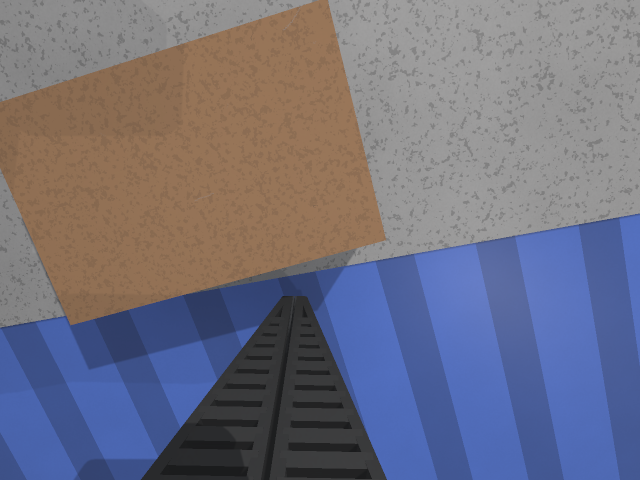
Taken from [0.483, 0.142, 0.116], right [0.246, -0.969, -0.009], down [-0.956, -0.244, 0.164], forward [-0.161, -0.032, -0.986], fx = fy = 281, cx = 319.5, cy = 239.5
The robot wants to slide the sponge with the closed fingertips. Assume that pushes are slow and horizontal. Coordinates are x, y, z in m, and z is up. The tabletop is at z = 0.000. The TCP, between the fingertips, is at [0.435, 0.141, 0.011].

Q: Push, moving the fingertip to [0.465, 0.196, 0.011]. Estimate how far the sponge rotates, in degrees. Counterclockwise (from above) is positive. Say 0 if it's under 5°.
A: -26
